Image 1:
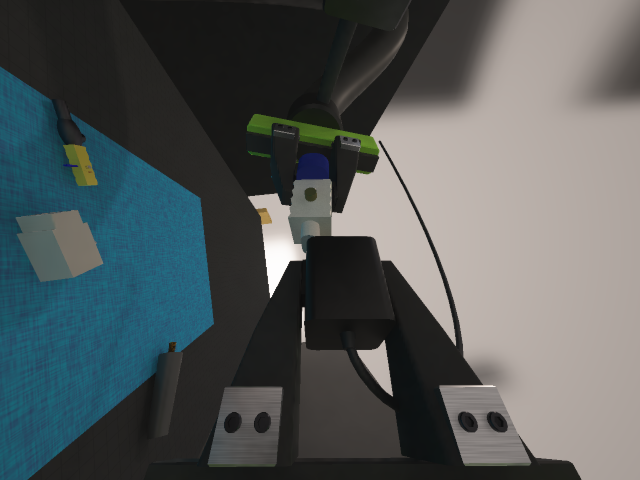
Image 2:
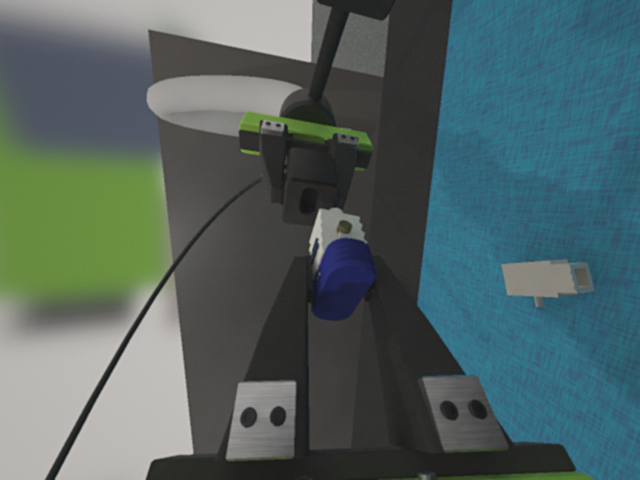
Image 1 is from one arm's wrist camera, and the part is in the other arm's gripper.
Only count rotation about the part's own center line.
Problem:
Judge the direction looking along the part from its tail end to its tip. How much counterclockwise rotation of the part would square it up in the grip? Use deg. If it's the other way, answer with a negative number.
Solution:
14.0
